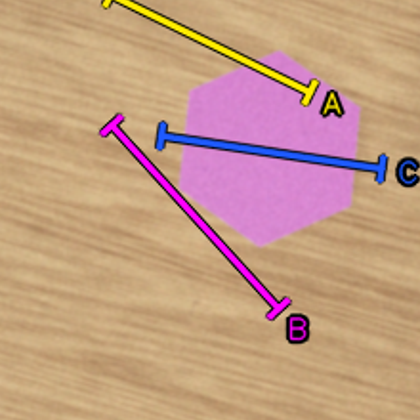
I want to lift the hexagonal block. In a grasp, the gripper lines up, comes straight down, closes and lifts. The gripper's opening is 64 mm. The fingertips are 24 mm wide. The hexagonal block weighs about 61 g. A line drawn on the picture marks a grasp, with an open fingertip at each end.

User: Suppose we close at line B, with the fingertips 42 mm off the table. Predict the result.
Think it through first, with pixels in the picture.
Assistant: Open fingertips: [111, 125] and [278, 308]
Way in: clear.
Between the pads: nothing. They close 3 mm short of it.
Answer: The fingers miss it, and close on air.
